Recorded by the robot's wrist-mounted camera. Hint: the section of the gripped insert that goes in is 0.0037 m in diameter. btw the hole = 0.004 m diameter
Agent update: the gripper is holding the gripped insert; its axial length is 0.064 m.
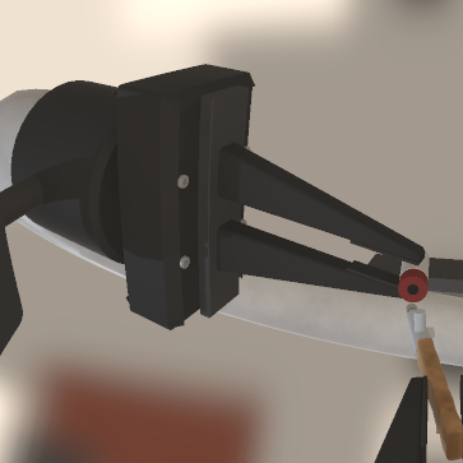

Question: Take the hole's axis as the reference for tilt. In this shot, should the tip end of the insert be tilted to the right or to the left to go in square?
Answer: It should be tilted to the right.

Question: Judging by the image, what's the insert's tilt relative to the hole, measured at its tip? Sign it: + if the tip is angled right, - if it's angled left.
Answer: -11°

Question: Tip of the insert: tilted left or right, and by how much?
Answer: Left by 11°

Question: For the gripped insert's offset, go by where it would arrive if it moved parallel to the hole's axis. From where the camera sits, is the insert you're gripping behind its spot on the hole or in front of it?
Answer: Behind
